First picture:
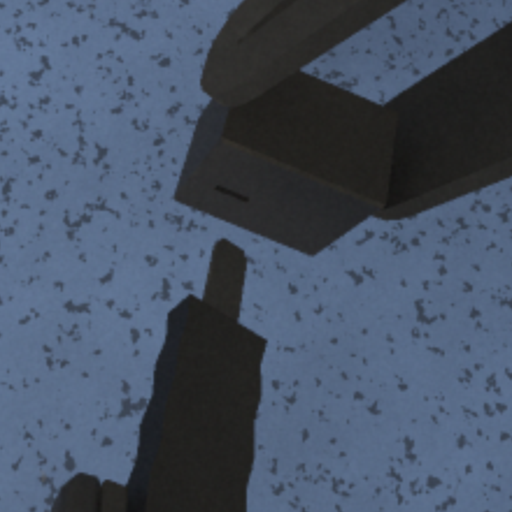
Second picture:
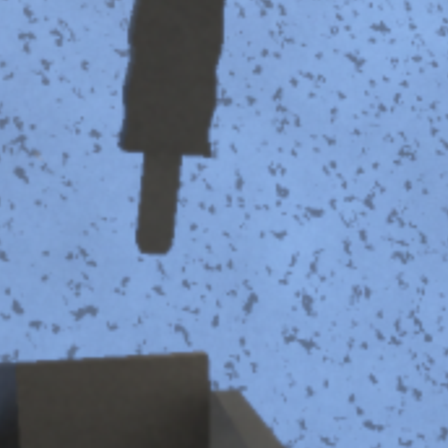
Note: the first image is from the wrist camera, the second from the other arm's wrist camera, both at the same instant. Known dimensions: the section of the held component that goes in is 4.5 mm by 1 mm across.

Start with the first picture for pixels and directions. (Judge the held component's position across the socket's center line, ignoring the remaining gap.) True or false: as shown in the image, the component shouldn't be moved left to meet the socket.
False

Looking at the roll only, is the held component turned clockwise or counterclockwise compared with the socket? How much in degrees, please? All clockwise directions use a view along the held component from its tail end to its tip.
Hard to tell from this view: somewhere between 20 degrees clockwise and 10 degrees counterclockwise. A closer look or another angle would help.

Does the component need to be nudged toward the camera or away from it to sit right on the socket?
Away from it

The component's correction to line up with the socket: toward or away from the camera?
Away

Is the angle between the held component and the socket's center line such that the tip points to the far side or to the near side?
Far side

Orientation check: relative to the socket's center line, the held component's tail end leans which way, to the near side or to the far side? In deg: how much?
Near side, 20 degrees

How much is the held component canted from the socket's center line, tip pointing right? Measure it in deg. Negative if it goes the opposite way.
-3

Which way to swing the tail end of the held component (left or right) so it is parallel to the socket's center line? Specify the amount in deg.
Left, 3 degrees

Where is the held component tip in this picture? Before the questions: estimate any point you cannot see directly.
[231, 245]

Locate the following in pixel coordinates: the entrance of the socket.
[231, 194]

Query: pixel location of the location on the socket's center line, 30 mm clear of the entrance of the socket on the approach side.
[175, 406]

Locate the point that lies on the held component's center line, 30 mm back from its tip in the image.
[190, 479]

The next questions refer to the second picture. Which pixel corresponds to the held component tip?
[152, 254]

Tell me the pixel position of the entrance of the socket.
[124, 355]

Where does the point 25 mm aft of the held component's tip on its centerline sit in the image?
[174, 44]

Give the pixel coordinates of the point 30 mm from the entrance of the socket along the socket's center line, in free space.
[110, 125]

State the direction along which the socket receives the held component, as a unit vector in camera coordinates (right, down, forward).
[0.06, 1.00, 0.00]

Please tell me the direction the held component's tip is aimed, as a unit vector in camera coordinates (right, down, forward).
[-0.09, 0.94, 0.32]

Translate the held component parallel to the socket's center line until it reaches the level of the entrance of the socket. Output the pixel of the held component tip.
[158, 353]

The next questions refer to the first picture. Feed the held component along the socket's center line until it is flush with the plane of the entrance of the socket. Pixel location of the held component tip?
[252, 162]
